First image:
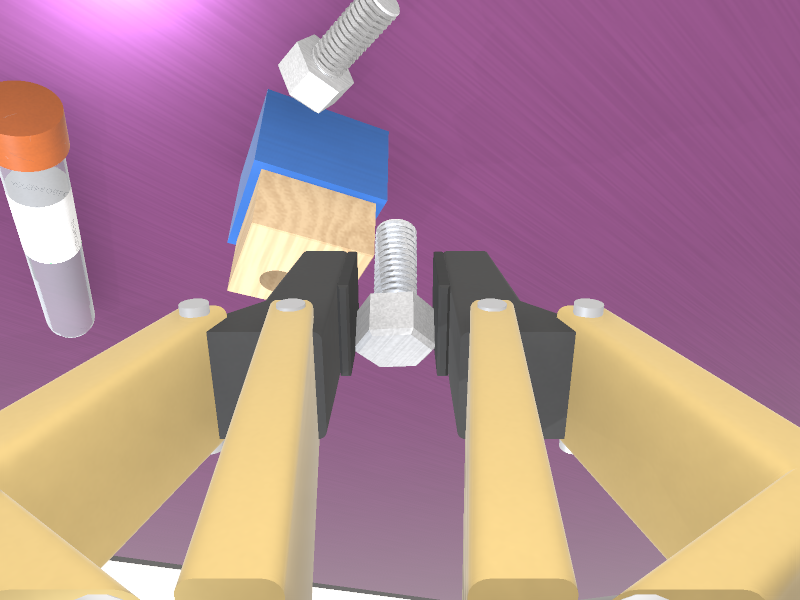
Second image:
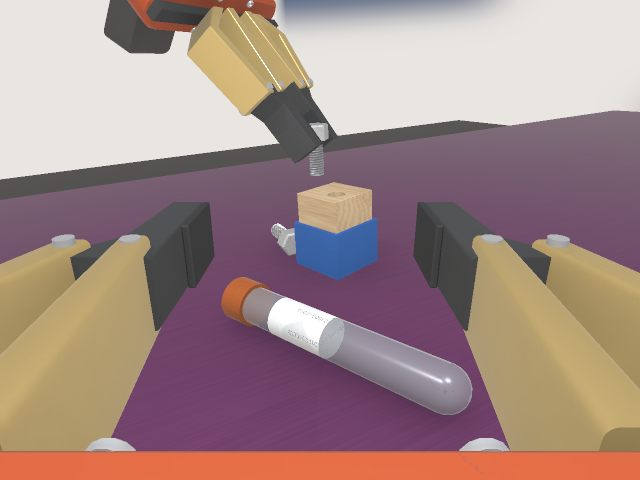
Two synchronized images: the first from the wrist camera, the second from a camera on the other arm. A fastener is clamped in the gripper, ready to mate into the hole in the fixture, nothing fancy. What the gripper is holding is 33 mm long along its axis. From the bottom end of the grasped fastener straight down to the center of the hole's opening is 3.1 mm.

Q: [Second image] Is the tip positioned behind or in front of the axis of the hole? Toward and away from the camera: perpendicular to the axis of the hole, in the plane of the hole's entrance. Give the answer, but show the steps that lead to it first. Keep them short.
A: The second image: tip at (317, 174), hole at (336, 194)
The first image: tip at (396, 231), hole at (278, 281)
Let g be the gap along the axis, d the offset away from the second image's camera, and s the offset to the right in the second image
s ≈ -11.6 mm
In the second image it looks 14.1 mm out along the axis: 0.96 g + 0.28 d + 0.01 s = 14.1
In the first image it looks 25.8 mm across the axis (right is positive): 0.81 d + 0.58 s = 25.8
Solving: g = 3.1 mm, d = 40.2 mm
=> behind

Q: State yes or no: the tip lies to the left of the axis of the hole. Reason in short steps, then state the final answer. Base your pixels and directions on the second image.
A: Tip at (317, 174), hole at (336, 194)
Gap along the axis ≈ 3.1 mm
Pushed straight in, it lands at (317, 178)
Its miss has a component of 18.2 px to the left
Scale that way ≈ 1.57 px/mm
Offset = 18.2 / 1.57 = 11.6 mm
=> yes
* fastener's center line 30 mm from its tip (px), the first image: (395, 338)
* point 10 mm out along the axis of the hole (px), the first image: (274, 311)
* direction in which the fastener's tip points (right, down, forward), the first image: [0.00, -0.84, 0.55]
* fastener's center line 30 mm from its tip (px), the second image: (314, 129)
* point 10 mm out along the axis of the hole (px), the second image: (335, 177)
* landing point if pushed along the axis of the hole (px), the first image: (396, 221)
